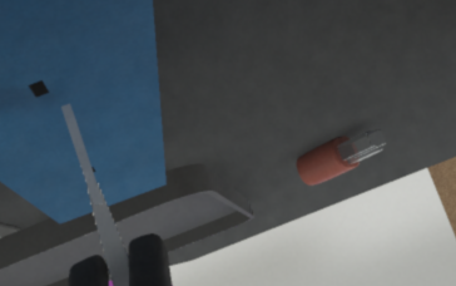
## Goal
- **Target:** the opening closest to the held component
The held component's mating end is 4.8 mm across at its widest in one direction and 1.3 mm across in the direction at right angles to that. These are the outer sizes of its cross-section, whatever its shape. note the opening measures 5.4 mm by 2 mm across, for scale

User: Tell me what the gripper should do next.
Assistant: Roll the held component 4° counterclockwise, as seen from its tail end. Move the held component 2.6 mm left and 5.0 mm toward the camera. Then slide it straight in.

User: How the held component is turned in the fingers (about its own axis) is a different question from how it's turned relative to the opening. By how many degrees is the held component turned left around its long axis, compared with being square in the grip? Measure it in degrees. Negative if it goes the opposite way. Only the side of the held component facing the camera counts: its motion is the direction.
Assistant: -11

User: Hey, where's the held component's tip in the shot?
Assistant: [67, 109]

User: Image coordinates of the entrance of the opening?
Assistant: [39, 89]

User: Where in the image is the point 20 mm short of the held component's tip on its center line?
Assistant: [112, 245]

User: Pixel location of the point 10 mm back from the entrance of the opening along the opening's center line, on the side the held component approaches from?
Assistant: [63, 158]

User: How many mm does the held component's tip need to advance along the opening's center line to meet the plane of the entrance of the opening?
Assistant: 2.3 mm

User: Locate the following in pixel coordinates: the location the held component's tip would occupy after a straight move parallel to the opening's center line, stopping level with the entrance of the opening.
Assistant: [61, 94]
